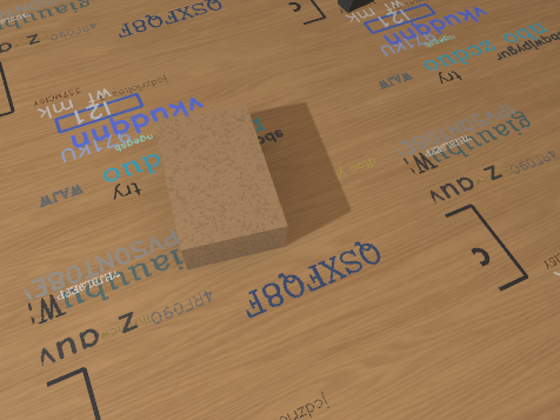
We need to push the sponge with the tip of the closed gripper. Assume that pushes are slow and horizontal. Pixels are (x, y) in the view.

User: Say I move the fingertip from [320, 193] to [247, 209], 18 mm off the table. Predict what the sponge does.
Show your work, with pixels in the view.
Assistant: In the view, it goes mostly left.
The center of mass is at [218, 183].
The push's line passes below the center of mass.
Pushing left, below the center of mass, turns it clockwise.
Answer: It slides, and turns clockwise by about 20° (seen from above).
